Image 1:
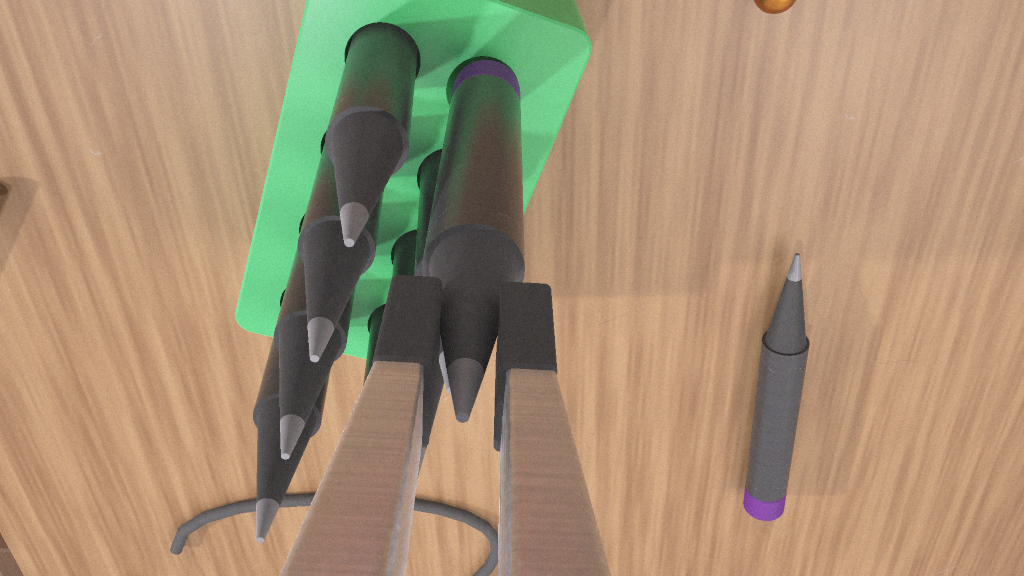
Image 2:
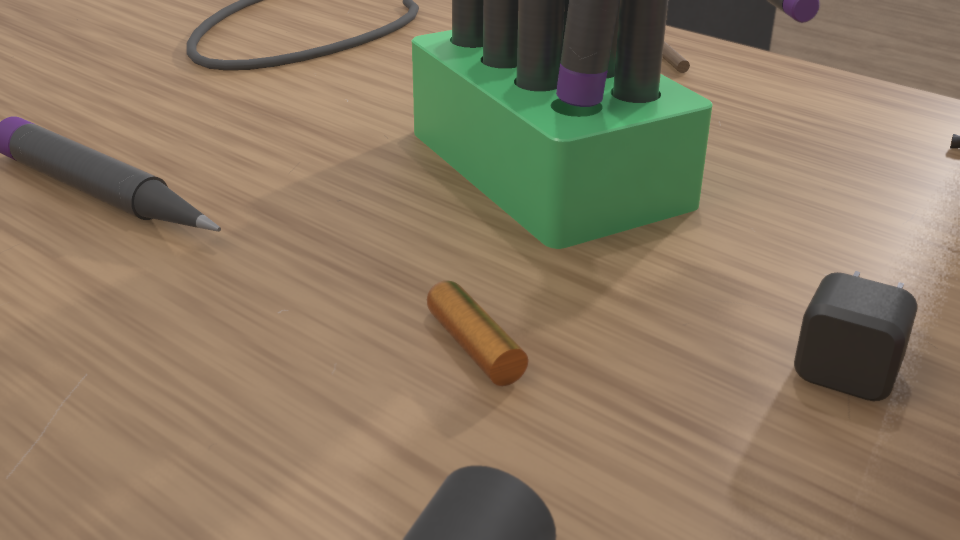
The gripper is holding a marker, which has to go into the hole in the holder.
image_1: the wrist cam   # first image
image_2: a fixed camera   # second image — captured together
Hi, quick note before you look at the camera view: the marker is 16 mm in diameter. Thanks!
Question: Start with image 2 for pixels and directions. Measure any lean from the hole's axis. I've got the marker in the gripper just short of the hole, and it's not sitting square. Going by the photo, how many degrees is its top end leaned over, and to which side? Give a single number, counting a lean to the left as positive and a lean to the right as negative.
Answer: -4.9°

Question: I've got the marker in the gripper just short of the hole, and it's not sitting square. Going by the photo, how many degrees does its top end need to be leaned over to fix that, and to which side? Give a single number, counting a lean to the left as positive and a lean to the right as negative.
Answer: 4.9°

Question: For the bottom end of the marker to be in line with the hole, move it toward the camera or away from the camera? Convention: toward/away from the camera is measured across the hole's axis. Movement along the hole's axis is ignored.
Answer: away

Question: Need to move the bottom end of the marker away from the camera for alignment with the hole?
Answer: yes
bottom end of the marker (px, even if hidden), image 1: (486, 91)
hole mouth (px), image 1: (482, 91)
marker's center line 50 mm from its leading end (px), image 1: (480, 177)
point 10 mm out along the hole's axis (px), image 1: (484, 108)
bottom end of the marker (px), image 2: (579, 98)
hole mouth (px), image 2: (576, 106)
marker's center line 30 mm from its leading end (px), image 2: (592, 12)
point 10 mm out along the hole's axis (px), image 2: (578, 78)
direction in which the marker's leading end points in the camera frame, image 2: [-0.10, 0.84, 0.53]
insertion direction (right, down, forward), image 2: [-0.01, 0.85, 0.53]
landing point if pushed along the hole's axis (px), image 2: (578, 108)
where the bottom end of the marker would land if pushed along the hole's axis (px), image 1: (486, 86)

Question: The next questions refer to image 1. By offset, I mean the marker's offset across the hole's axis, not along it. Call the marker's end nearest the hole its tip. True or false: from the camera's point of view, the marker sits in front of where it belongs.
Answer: True

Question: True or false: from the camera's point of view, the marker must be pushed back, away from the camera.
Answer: True

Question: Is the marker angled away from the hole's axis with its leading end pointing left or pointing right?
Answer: right

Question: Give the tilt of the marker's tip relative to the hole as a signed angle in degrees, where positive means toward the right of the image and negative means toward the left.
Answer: +2.9°
